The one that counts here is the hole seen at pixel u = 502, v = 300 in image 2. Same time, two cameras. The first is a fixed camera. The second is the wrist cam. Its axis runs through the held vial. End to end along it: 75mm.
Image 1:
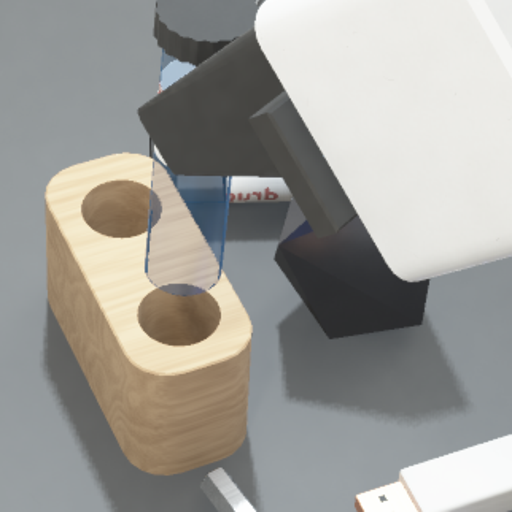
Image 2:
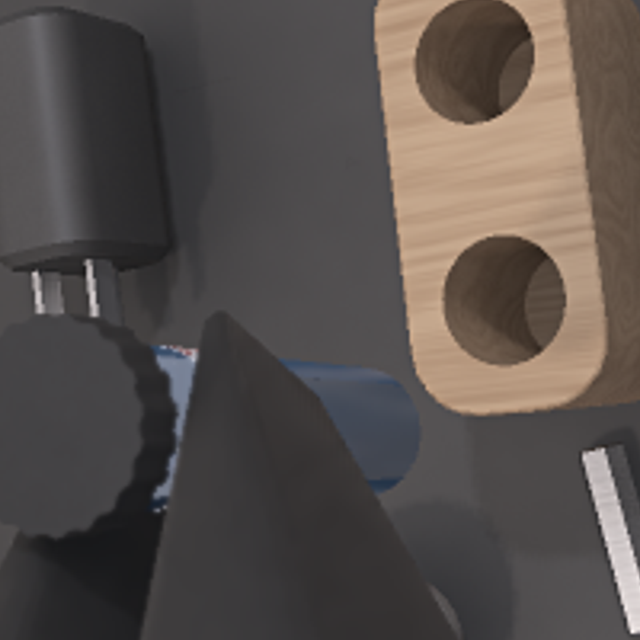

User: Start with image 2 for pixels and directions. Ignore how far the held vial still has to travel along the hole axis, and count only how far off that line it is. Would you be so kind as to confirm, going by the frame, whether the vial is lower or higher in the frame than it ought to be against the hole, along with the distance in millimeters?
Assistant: Lower, 18 mm

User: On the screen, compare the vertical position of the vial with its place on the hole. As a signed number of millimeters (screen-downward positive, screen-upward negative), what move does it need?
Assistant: -18 mm

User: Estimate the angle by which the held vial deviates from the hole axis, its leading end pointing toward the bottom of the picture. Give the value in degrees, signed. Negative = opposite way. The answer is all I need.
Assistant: 2.9

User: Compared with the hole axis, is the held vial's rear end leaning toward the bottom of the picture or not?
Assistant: no

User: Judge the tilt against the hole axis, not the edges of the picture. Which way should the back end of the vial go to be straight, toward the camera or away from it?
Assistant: Away from the camera, by 3.9°.

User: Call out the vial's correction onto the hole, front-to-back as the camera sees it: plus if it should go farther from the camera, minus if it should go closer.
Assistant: -5 mm

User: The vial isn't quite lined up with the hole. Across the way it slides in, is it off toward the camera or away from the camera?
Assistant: away
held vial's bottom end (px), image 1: (182, 271)
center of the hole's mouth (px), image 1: (179, 314)
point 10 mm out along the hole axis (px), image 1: (179, 286)
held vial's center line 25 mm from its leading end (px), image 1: (190, 188)
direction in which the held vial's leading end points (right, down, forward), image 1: [-0.11, 0.78, 0.62]
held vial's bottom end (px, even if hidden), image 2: (363, 432)
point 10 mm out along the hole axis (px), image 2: (475, 298)
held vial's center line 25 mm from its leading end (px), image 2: (279, 430)
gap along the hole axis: 36 mm
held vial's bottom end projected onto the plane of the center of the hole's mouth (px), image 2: (473, 422)
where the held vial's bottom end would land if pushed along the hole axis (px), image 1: (179, 376)
